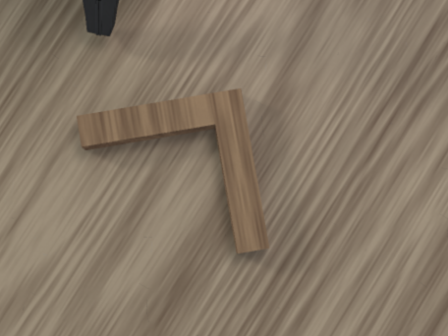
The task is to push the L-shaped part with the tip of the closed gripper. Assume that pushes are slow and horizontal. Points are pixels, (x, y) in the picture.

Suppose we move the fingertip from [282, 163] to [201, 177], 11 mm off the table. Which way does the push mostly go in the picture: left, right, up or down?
left

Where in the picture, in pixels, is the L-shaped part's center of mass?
[196, 149]

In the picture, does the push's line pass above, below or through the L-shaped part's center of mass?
Below it

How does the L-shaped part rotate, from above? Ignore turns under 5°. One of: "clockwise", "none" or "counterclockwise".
clockwise
